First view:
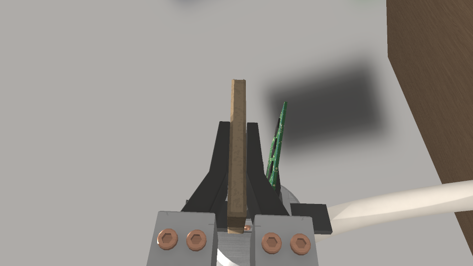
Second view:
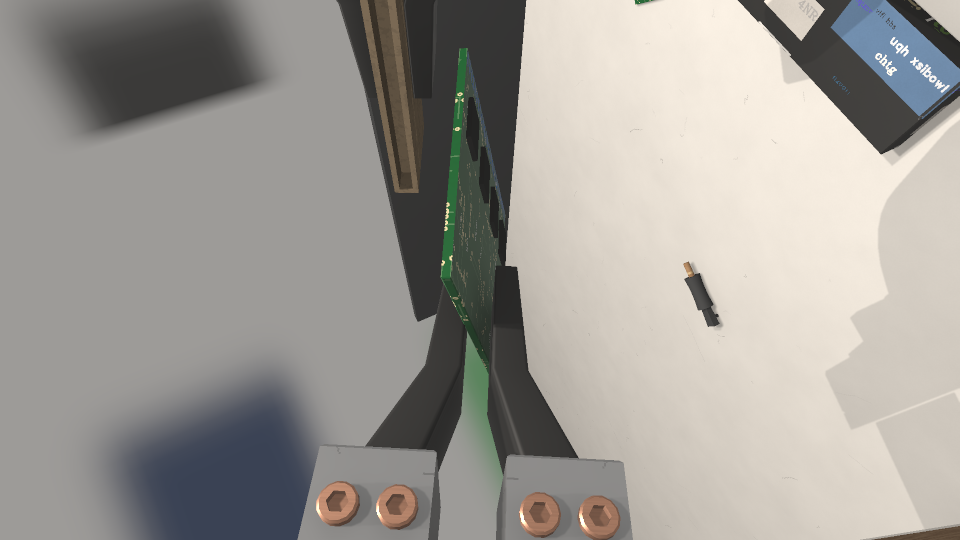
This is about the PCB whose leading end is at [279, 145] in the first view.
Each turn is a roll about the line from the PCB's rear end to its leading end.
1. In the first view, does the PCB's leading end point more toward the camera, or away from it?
toward

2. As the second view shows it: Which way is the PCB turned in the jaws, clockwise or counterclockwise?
counterclockwise
